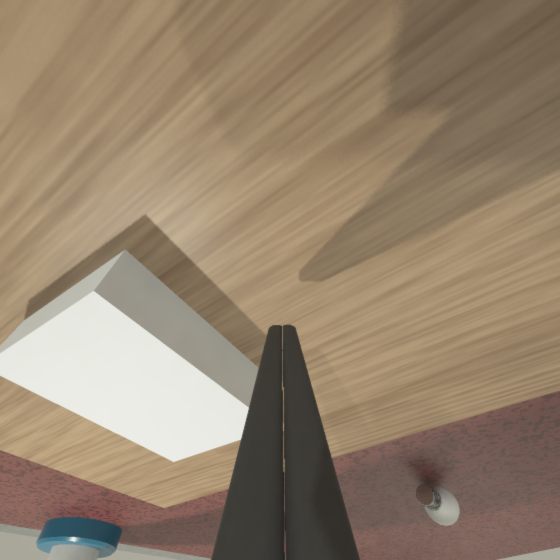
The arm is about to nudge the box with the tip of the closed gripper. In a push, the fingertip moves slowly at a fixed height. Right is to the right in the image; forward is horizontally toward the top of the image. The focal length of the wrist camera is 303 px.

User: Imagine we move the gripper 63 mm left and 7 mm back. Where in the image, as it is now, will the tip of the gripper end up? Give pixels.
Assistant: (141, 339)

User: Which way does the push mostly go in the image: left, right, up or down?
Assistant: left

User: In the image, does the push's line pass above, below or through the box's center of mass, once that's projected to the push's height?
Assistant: Above it

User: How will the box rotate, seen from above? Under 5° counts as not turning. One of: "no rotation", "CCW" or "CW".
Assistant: CCW
